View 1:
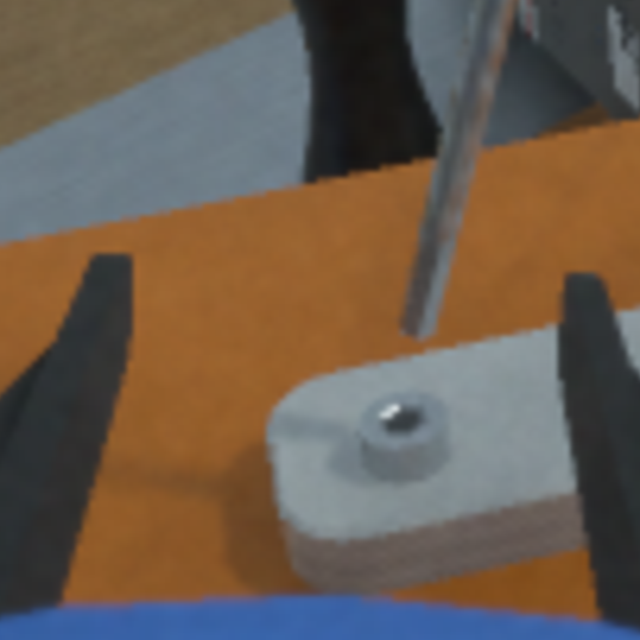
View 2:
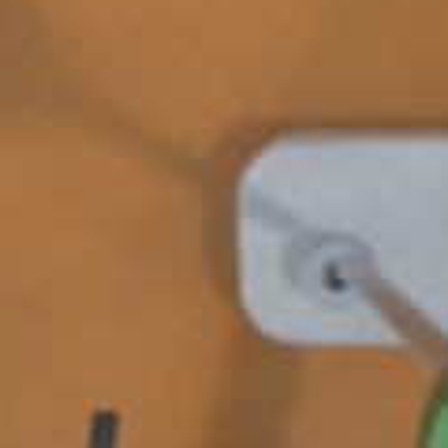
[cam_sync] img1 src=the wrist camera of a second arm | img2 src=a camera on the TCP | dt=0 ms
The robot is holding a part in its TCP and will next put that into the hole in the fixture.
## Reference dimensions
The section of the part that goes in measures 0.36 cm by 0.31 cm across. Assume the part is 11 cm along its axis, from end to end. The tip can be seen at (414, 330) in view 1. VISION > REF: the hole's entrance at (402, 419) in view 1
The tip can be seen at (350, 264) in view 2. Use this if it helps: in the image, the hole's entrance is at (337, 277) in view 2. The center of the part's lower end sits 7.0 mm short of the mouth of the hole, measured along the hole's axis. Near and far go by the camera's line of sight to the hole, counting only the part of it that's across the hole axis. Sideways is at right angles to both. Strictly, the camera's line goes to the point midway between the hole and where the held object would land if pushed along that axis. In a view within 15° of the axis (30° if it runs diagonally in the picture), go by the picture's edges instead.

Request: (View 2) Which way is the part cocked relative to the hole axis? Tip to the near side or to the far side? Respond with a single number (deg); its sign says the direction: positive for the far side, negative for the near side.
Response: 12
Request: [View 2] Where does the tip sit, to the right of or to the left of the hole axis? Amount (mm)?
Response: 0.6 mm right
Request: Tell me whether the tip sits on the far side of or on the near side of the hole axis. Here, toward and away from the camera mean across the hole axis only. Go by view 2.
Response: Near side
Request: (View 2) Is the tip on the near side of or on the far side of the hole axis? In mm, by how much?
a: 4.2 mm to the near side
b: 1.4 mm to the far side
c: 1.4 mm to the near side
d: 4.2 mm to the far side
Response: a
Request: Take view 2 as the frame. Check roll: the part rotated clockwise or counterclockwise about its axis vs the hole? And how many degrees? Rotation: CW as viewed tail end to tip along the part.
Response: Hard to tell from this view: probably between 7° clockwise and 23° counterclockwise. I'd look again from closer, or from another side.
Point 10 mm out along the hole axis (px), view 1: (387, 329)
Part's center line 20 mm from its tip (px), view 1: (462, 134)
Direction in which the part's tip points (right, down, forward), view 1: [-0.23, 0.90, 0.38]
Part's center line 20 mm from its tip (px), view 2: (390, 302)
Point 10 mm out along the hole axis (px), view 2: (324, 300)
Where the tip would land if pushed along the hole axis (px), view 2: (358, 249)
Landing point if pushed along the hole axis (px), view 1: (424, 391)
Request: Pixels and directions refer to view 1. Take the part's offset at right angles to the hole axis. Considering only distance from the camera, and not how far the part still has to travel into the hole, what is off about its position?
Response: It is too far from the camera
